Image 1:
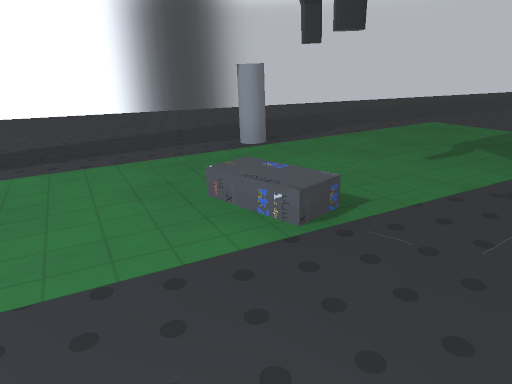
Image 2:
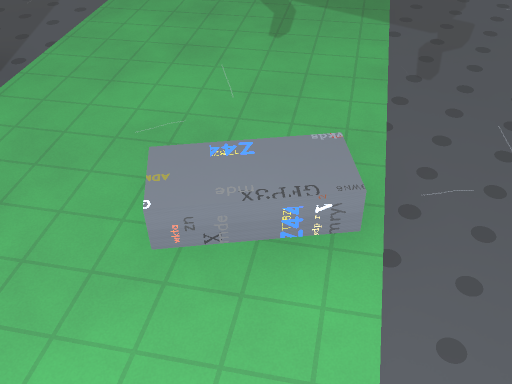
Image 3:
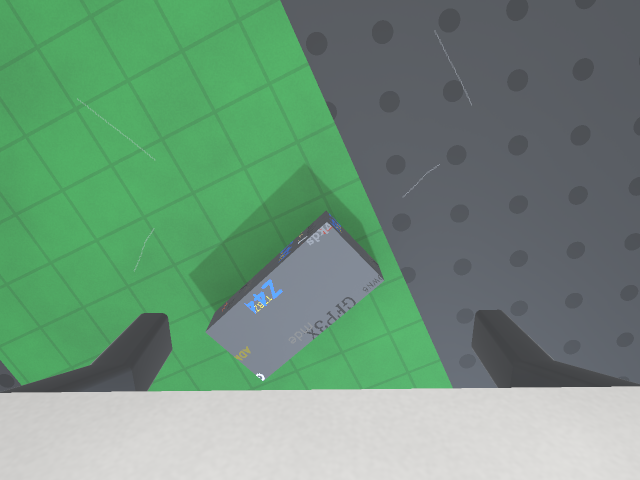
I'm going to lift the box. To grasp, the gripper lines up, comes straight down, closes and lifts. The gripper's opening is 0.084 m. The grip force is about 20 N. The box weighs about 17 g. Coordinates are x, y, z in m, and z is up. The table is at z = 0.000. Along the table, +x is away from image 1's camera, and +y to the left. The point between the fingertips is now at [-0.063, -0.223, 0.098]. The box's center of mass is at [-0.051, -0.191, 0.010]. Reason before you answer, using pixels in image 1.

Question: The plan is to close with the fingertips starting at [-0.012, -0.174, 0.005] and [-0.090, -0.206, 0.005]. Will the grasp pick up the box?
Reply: Open fingertips: [245, 178] and [298, 215]
Their height above the table: 0.005 m
Way in: a finger hits the box at [250, 157].
Answer: No.
